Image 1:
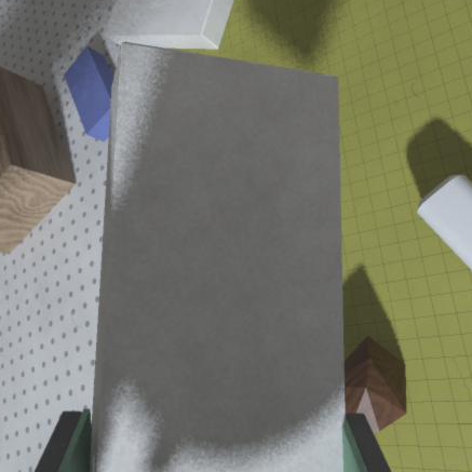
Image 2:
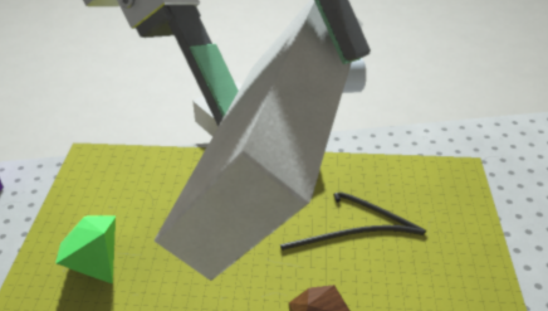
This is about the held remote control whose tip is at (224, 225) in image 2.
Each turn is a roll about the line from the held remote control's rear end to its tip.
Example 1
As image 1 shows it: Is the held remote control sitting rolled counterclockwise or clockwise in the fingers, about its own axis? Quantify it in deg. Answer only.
17 deg clockwise
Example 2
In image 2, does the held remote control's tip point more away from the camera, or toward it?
Toward
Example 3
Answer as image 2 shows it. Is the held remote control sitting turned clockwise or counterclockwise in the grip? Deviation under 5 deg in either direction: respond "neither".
Counterclockwise
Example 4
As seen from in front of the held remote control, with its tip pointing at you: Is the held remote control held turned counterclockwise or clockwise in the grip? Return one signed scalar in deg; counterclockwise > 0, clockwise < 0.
17
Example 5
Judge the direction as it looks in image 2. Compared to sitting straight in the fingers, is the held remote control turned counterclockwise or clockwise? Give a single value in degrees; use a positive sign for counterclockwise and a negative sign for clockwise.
17
